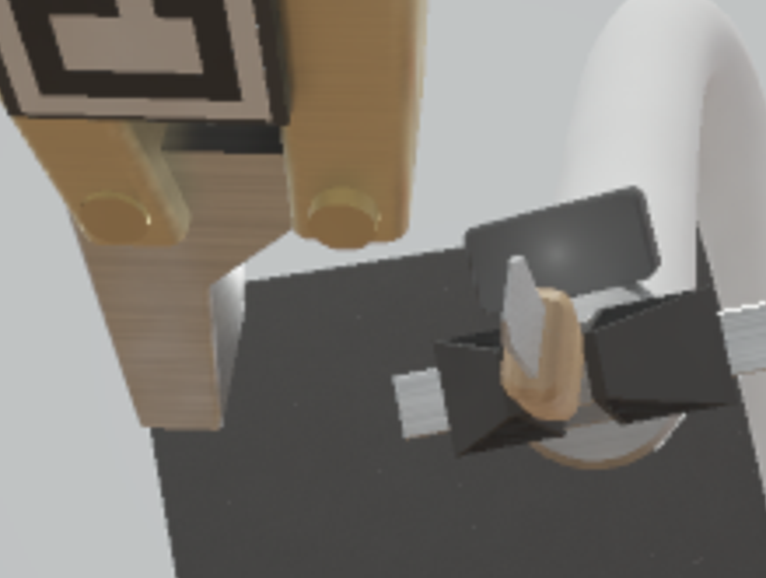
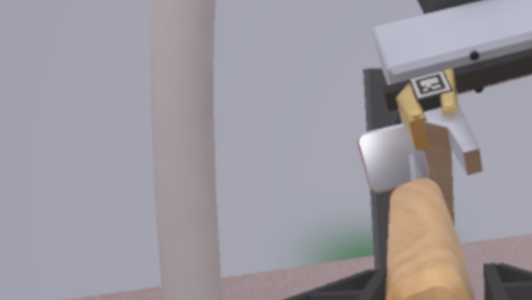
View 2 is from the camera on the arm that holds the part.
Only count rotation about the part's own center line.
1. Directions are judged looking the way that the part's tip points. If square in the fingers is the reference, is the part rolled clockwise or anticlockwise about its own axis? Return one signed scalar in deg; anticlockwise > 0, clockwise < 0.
18
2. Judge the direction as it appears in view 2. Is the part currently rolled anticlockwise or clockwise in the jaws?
anticlockwise
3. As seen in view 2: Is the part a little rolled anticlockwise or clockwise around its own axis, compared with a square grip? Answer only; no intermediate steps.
anticlockwise
